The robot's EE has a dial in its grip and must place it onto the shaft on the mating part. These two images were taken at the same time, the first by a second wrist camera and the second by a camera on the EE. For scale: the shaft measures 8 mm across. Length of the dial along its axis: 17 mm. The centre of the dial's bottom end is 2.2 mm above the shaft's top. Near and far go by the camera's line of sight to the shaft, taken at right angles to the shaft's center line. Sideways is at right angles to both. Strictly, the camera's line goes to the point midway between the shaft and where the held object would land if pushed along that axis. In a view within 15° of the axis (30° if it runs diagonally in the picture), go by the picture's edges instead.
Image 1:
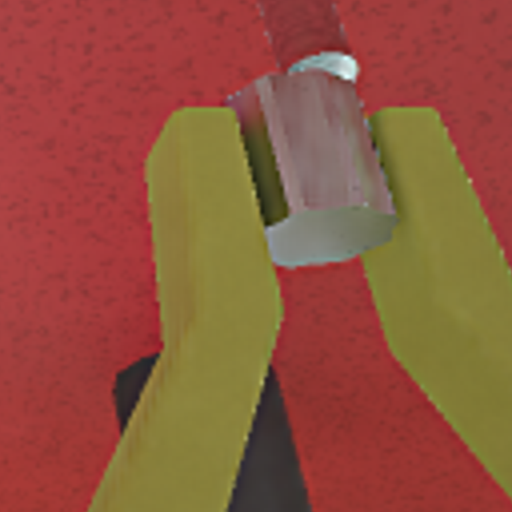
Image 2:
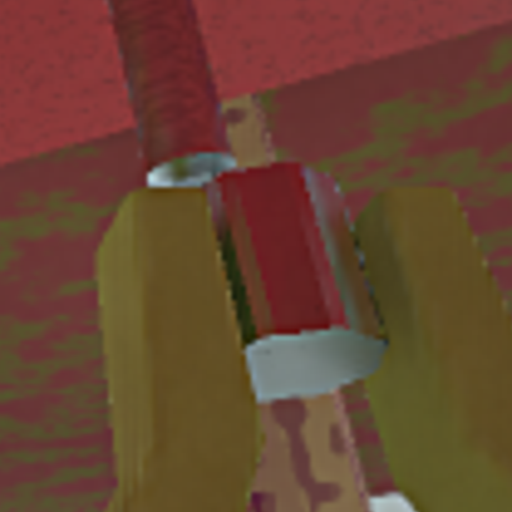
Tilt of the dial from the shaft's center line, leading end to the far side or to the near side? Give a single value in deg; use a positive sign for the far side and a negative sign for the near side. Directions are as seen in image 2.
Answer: 7
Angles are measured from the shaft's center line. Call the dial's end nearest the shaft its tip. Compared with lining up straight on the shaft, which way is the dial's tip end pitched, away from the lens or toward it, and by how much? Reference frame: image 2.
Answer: Away from the lens, 7°
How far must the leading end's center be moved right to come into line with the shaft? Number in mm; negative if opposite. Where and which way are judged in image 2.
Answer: -4.4
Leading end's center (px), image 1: (283, 103)
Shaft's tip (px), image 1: (323, 87)
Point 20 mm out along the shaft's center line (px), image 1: (372, 235)
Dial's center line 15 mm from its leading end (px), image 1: (317, 222)
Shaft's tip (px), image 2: (194, 187)
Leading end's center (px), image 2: (251, 203)
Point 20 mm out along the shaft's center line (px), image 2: (244, 391)
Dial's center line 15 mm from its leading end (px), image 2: (291, 348)
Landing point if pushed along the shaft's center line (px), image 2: (246, 182)
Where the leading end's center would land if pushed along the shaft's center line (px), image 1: (279, 89)
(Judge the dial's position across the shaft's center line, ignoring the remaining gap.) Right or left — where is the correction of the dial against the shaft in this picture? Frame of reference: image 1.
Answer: Right
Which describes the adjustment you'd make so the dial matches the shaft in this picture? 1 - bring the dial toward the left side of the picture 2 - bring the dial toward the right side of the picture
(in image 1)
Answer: 2
